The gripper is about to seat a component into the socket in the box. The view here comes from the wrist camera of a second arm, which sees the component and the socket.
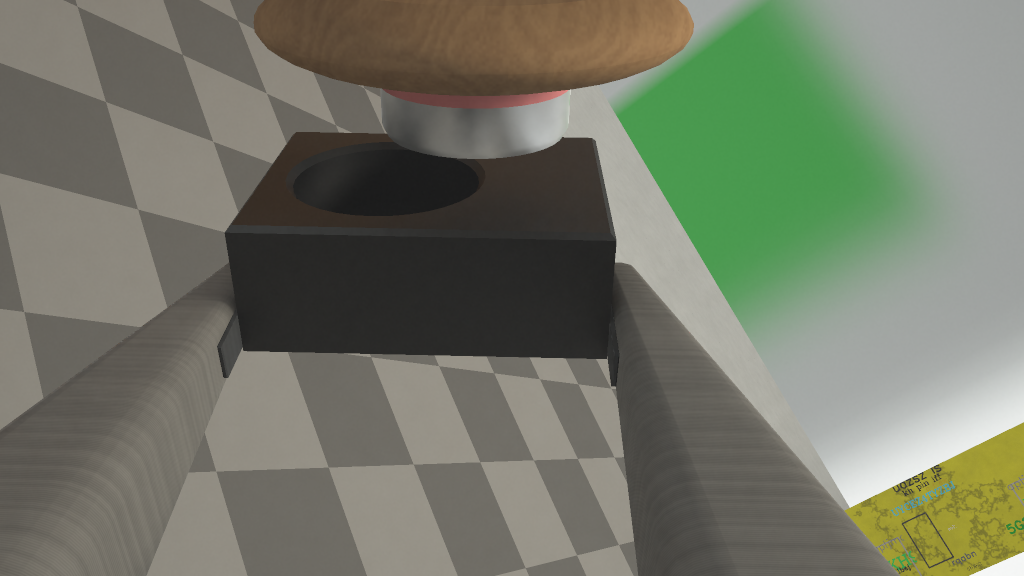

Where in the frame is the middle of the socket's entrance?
x=386, y=175
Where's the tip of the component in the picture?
x=475, y=129
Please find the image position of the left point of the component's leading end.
x=387, y=130
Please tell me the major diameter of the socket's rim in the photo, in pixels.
186 px
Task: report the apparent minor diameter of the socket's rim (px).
69 px
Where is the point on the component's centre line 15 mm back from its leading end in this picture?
x=475, y=16
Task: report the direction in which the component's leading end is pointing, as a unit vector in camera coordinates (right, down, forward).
[-0.02, 0.88, 0.47]
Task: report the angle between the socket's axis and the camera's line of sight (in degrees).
68.4°
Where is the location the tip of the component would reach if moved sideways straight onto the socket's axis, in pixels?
x=383, y=117
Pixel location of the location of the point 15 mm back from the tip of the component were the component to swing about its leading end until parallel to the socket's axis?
x=475, y=17
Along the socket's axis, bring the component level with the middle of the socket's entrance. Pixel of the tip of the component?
x=476, y=188
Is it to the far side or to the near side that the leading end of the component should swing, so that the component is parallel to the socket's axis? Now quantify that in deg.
far side, 1.2°
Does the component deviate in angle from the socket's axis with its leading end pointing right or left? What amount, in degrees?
left, 0.1°
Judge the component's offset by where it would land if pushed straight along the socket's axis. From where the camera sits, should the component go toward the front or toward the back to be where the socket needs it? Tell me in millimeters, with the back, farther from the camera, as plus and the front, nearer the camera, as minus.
+5.5 mm
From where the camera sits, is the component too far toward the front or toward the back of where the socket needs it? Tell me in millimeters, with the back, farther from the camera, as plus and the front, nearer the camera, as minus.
-5.5 mm
